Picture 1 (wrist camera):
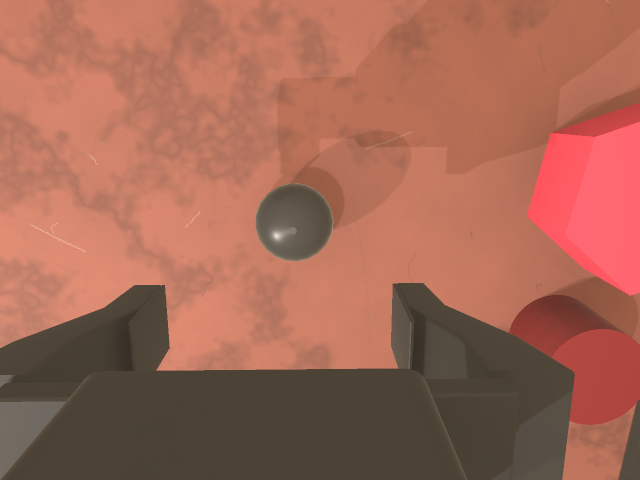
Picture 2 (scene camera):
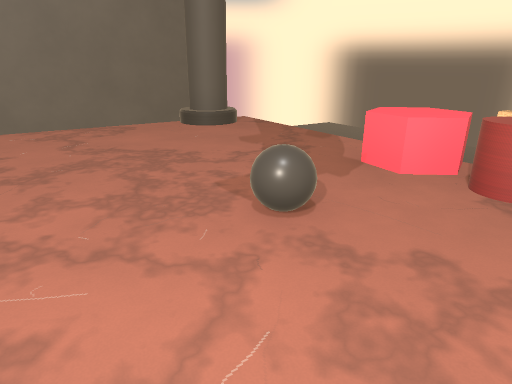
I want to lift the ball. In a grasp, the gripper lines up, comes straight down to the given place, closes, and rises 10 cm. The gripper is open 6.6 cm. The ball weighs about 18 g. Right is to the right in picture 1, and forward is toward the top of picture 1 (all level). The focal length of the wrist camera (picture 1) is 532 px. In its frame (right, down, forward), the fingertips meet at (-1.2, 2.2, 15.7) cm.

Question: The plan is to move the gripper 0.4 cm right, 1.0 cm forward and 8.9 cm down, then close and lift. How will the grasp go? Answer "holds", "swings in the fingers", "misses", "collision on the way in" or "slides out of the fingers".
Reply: misses
